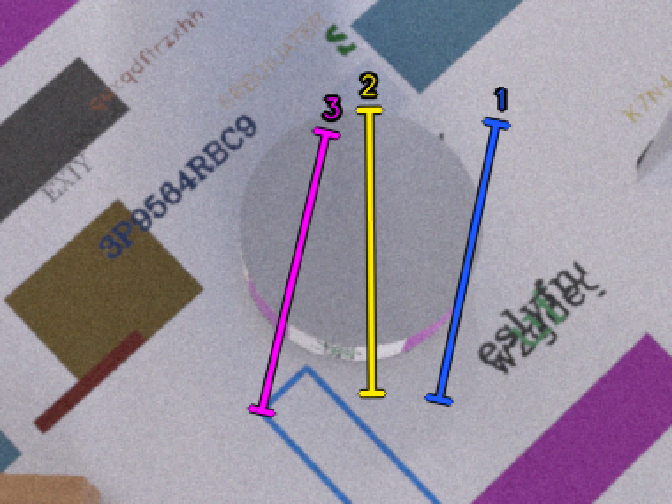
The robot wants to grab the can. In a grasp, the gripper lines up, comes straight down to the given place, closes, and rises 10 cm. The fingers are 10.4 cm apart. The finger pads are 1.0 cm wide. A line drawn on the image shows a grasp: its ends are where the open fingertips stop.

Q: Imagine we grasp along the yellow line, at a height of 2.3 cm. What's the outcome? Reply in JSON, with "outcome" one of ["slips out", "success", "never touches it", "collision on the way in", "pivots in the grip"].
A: {"outcome": "success"}
